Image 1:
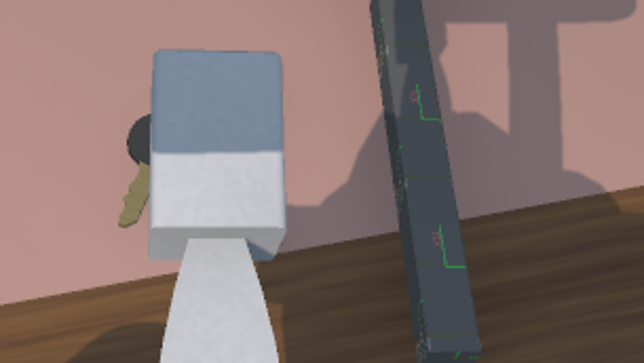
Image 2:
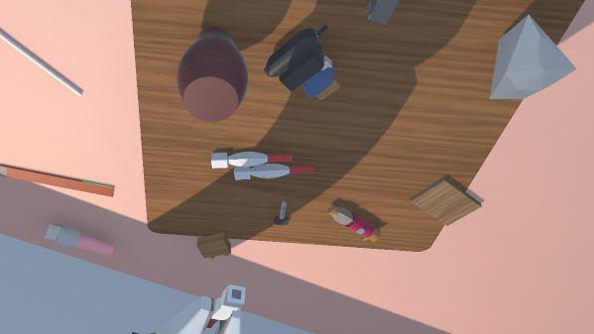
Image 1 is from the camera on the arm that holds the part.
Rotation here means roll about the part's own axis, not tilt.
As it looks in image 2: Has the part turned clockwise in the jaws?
no
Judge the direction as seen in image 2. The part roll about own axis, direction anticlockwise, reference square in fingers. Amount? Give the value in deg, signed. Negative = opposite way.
+4
